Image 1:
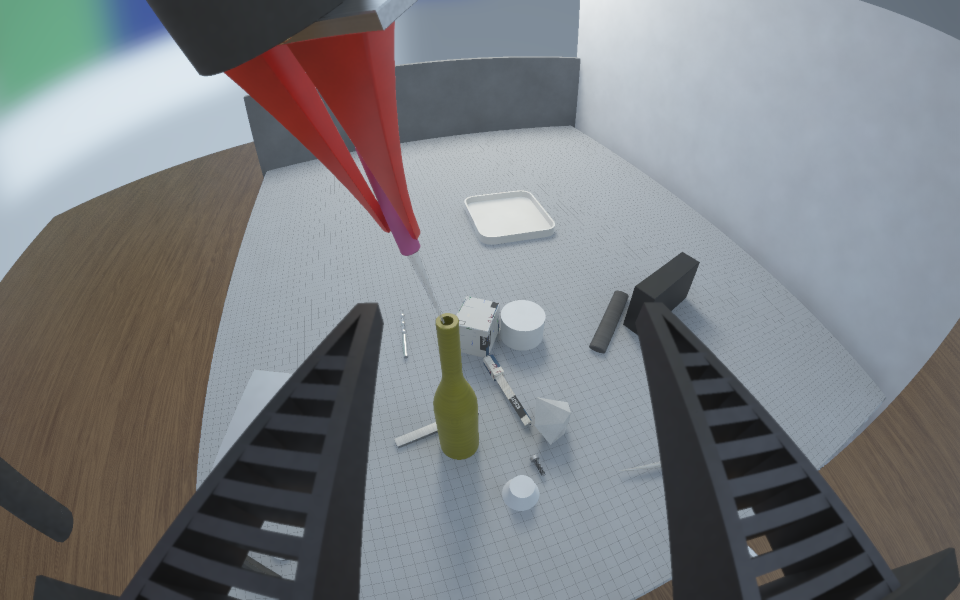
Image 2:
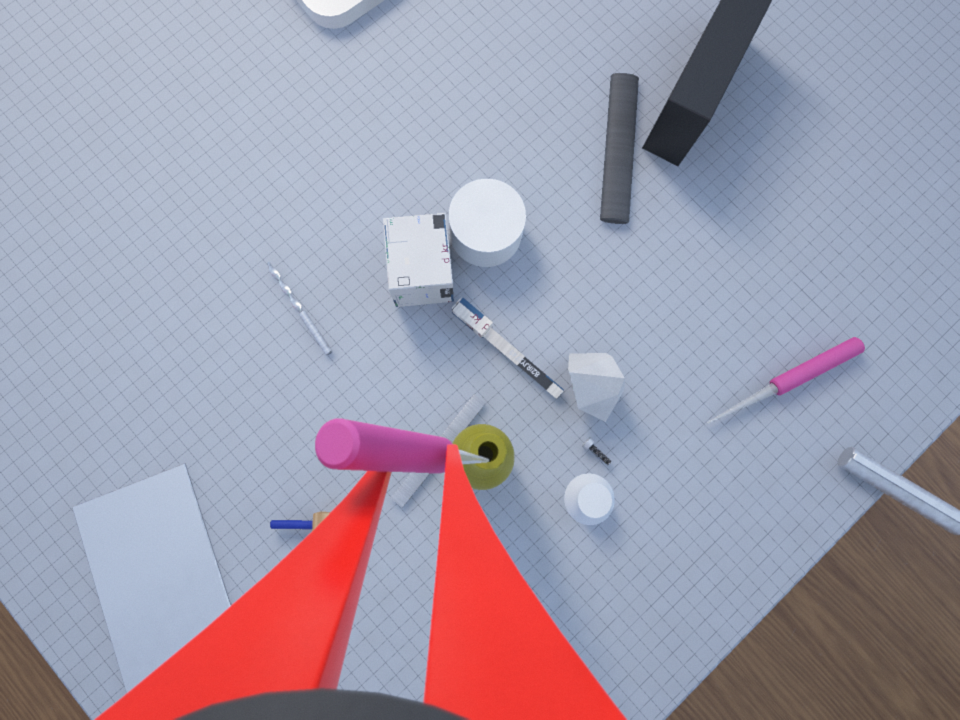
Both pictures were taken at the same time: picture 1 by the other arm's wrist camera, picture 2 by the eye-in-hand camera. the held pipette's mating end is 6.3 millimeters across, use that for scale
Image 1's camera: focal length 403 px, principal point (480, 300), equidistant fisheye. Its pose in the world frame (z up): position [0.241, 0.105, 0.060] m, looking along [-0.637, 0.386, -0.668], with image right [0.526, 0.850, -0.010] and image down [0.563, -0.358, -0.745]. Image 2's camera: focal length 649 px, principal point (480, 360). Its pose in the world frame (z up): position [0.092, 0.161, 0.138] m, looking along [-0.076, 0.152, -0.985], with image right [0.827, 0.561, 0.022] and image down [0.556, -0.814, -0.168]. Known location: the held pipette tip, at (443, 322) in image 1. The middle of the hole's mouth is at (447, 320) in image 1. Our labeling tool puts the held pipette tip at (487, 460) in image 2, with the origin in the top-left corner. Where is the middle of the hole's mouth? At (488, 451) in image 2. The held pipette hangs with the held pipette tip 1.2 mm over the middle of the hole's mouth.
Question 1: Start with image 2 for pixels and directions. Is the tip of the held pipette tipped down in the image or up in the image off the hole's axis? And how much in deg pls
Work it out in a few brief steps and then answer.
Tip at (487, 460)
50 mm back along its center line: (434, 454)
If it were straight, that would be at (493, 457)
The difference has a component of 3.2 px up in the image
At about 3.57 px/mm, that's 3.2 / 3.57 = 0.9 mm
Its tail end leans asin(0.9 / 50) = 1° that way, so its tip points down in the image
So: 1° down

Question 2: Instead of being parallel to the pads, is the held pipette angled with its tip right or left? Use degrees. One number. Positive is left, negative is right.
-19

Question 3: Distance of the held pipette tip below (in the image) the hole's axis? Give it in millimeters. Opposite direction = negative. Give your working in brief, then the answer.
Tip at (487, 460), hole at (488, 451)
Gap along the axis ≈ 1.2 mm
Pushed straight in, it lands at (487, 460)
Its miss has a component of 8.9 px down in the image
Scale that way ≈ 2.81 px/mm
Offset = 8.9 / 2.81 = 3.2 mm
So: 3.2

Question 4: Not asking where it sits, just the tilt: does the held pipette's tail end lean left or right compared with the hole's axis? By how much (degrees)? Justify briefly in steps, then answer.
Tip at (487, 460)
50 mm back along its center line: (434, 454)
If it were straight, that would be at (493, 457)
The difference has a component of 58.5 px left
At about 3.53 px/mm, that's 58.5 / 3.53 = 16.6 mm
Its tail end leans asin(16.6 / 50) = 19° that way, so its tip points right
So: 19° left
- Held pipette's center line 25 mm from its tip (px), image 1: (426, 285)
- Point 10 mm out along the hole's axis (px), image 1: (445, 307)
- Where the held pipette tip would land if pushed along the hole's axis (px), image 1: (443, 324)

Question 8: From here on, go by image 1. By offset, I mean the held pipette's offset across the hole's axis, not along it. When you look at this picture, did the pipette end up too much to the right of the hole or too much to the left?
left

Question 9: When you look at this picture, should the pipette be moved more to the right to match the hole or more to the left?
right

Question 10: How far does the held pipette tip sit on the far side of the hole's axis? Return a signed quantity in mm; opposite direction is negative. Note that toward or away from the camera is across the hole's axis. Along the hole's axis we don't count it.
-2.5
